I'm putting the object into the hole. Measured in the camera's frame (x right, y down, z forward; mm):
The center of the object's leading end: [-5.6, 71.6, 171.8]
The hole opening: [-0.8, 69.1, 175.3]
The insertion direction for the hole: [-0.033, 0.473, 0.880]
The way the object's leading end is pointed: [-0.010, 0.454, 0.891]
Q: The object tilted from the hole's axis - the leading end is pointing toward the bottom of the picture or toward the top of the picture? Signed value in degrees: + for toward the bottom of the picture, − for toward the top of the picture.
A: -1

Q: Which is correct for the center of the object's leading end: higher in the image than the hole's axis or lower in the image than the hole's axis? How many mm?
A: 3.8 mm lower

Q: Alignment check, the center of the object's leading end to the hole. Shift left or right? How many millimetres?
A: 4.9 mm right

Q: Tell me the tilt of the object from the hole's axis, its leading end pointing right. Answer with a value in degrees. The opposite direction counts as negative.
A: 1
